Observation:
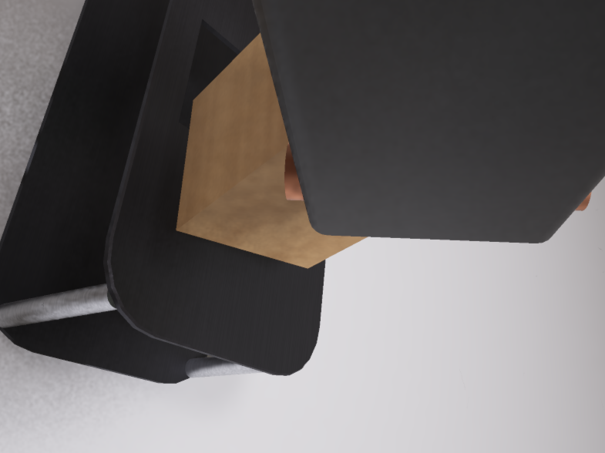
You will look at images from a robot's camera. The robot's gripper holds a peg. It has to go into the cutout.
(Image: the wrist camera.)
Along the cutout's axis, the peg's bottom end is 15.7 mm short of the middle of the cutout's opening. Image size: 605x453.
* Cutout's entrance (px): (234, 101)
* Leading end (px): (250, 184)
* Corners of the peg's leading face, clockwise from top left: (193, 100), (309, 149), (307, 268), (175, 230)
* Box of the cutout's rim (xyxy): [178, 18, 279, 179]
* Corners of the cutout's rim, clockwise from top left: (202, 18), (279, 84), (266, 179), (178, 122)
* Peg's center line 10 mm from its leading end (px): (279, 163)
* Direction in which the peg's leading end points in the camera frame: [-0.65, 0.41, 0.64]
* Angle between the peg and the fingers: 41 degrees
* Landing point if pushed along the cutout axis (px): (194, 200)
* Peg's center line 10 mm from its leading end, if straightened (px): (291, 173)
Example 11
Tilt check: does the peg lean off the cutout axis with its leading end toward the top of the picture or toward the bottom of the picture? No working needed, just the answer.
Down
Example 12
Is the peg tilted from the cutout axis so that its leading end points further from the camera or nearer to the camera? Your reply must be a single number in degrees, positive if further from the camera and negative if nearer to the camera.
9
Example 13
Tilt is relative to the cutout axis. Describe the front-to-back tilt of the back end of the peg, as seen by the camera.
Leaning toward the camera
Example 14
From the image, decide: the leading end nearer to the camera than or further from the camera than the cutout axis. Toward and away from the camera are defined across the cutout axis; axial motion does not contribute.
Nearer
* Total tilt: 18 degrees
